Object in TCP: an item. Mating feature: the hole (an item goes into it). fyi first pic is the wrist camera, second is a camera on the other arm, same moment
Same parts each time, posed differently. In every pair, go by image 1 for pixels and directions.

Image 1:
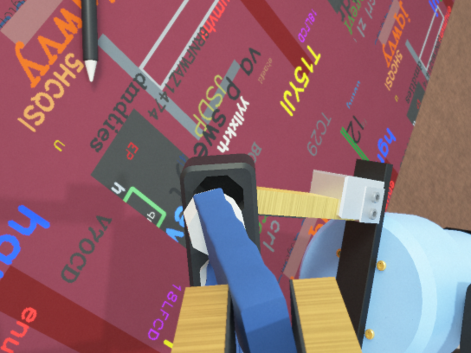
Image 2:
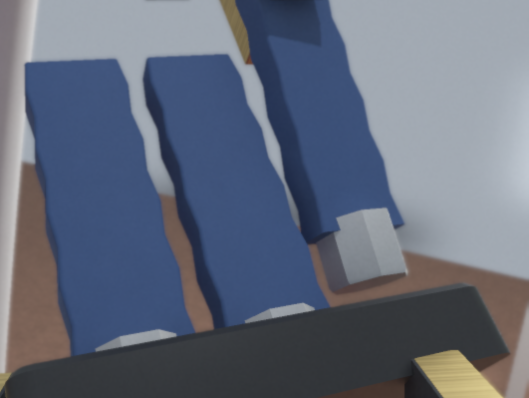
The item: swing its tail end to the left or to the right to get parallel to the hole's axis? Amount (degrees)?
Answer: 11° left

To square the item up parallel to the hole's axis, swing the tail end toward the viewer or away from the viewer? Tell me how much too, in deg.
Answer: 3° away

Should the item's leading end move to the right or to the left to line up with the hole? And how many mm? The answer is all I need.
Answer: 2 mm right
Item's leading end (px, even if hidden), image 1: (210, 214)
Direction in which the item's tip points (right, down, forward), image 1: [-0.24, -0.20, 0.95]
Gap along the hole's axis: 9 mm

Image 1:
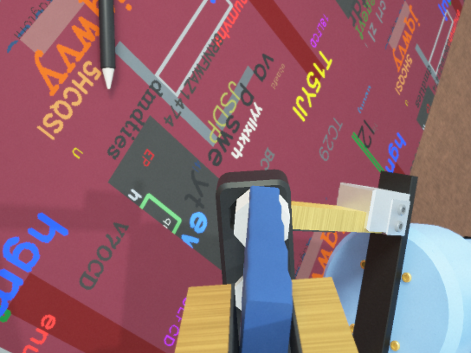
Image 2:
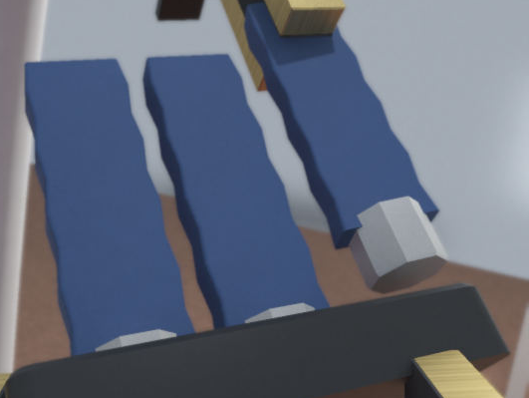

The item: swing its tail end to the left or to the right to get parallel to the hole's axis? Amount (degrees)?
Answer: 1° right

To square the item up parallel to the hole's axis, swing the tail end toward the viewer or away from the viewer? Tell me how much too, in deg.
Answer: 0°

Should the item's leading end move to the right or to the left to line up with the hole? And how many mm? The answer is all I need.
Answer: 3 mm left
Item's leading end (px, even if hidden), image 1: (261, 210)
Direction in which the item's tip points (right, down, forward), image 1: [-0.02, -0.21, 0.98]
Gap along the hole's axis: 7 mm

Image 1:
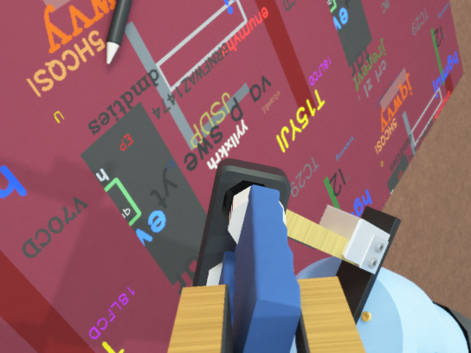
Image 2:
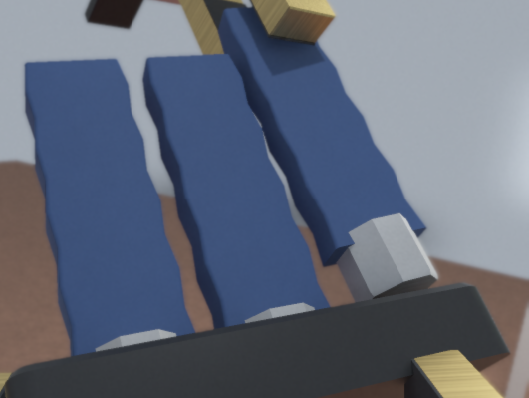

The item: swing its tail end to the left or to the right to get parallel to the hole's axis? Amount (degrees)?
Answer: 1° right

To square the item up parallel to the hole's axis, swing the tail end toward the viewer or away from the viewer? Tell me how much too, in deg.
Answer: 3° toward

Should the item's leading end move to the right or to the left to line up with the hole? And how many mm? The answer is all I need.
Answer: 3 mm left
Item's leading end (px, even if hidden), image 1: (256, 210)
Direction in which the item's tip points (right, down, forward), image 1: [-0.04, -0.21, 0.98]
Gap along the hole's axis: 3 mm
